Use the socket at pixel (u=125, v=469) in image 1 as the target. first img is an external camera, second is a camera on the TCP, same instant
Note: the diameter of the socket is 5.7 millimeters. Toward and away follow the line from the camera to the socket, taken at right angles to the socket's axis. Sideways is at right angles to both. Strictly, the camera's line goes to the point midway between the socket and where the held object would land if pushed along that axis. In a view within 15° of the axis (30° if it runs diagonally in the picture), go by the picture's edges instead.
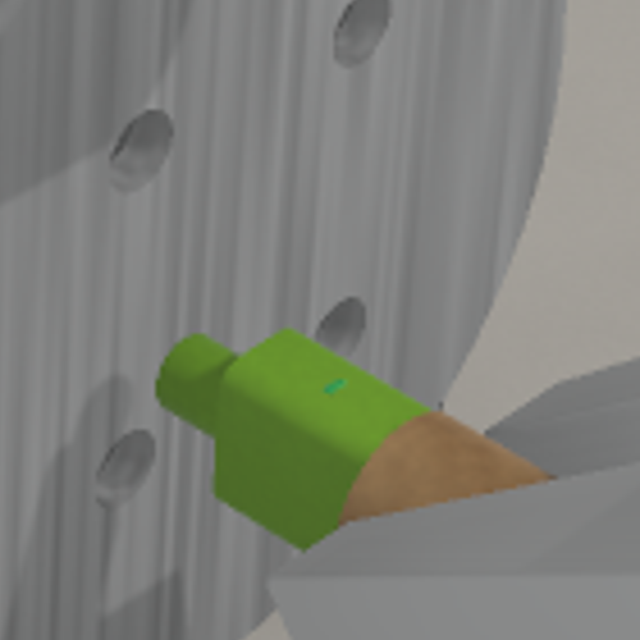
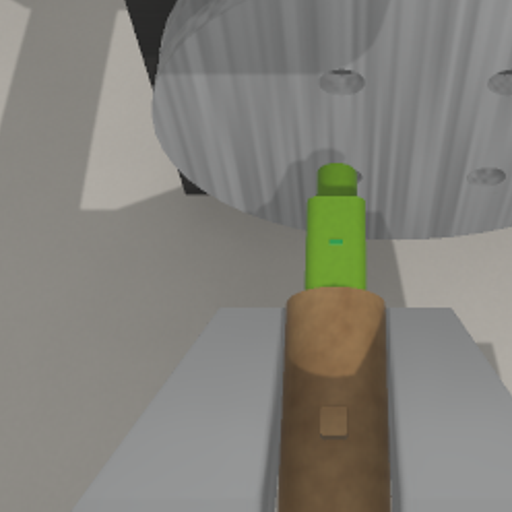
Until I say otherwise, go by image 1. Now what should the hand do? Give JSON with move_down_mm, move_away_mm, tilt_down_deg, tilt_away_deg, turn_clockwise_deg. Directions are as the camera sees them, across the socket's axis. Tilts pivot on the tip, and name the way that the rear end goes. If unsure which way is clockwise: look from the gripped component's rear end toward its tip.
{"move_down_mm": 7.1, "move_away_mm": 8.2, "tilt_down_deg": 0, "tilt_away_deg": 0, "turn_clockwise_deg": 0}
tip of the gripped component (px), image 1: (182, 370)
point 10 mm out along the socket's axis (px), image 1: (242, 542)
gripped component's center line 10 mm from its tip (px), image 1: (304, 443)
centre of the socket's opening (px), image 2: (342, 177)
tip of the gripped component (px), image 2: (336, 172)
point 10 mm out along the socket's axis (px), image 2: (342, 243)
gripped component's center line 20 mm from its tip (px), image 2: (335, 326)
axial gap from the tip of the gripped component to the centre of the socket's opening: 5 mm
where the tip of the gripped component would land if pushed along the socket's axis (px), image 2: (337, 139)
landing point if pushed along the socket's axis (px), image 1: (124, 335)

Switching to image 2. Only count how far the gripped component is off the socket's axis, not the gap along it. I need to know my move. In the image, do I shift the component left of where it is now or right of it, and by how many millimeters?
Right of it, 1 mm

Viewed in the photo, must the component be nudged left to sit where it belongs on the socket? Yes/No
No
